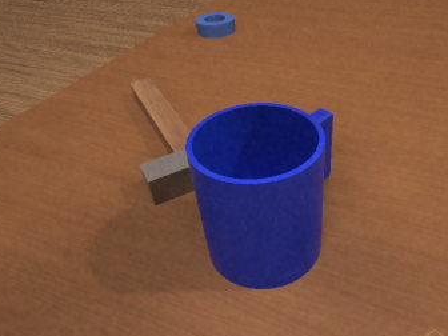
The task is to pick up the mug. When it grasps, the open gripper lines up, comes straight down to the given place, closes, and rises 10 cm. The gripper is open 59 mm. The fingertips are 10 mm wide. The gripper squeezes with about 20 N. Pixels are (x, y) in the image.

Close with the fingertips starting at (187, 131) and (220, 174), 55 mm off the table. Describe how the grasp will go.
It's held firmly, and lifts cleanly.
